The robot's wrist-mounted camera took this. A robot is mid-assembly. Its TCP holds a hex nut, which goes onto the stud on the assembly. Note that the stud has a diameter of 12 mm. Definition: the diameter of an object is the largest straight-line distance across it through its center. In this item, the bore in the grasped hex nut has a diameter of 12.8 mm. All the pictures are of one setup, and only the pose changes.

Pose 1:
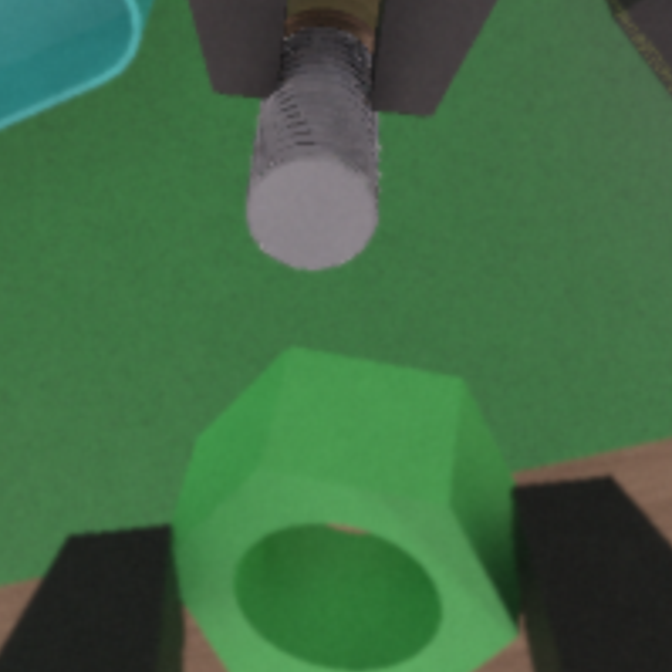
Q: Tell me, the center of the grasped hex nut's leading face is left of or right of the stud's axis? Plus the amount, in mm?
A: right, 5 mm
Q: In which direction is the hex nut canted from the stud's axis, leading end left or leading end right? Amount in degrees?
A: right, 7 degrees
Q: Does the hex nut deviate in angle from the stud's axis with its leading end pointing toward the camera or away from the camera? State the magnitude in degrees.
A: toward, 7 degrees
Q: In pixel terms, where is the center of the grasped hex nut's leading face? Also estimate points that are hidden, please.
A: [360, 465]

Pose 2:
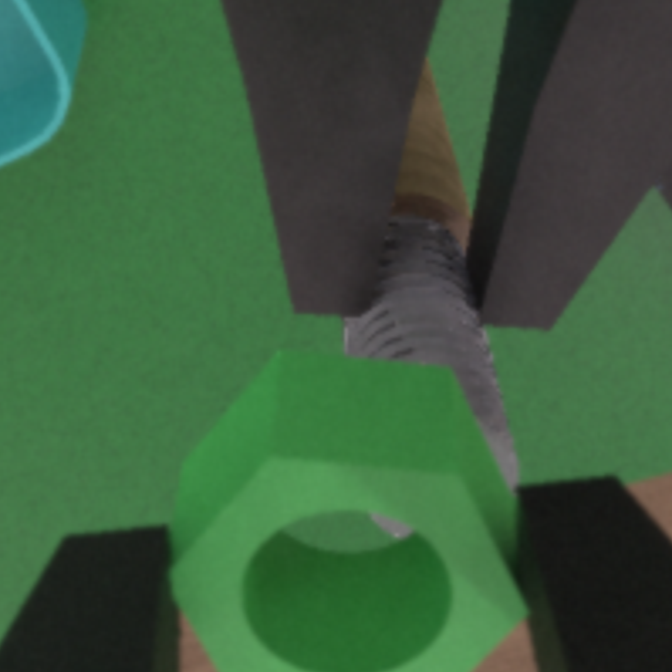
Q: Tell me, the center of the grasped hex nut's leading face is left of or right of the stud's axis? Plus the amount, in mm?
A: left, 6 mm
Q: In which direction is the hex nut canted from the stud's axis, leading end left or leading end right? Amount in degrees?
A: right, 4 degrees
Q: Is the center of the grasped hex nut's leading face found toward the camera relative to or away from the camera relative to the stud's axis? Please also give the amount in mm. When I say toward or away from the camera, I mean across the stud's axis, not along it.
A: toward, 7 mm
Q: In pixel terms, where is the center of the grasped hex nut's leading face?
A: [348, 475]

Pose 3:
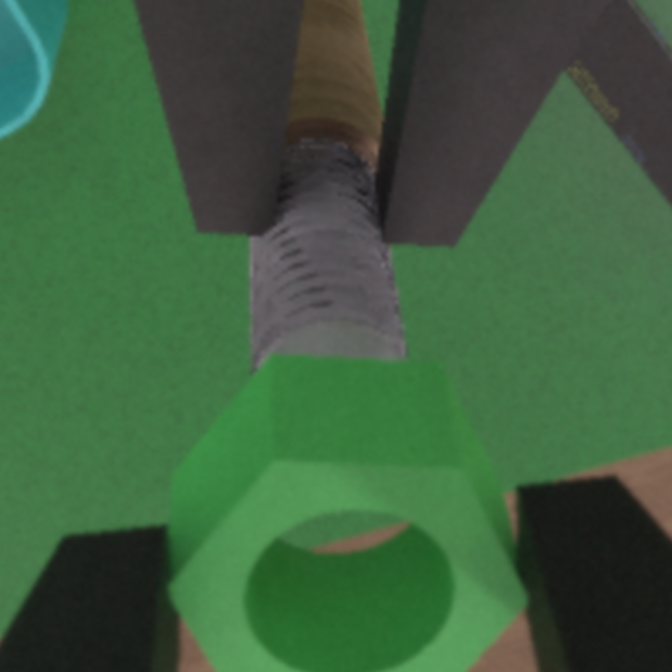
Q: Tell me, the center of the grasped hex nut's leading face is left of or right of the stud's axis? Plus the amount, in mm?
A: 0 mm
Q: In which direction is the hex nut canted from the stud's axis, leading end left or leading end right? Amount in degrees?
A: 0 degrees
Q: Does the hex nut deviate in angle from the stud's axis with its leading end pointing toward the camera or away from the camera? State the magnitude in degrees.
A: 0 degrees
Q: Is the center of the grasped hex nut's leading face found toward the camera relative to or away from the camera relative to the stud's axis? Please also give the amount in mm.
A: 0 mm
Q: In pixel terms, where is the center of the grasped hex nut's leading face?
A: [339, 476]
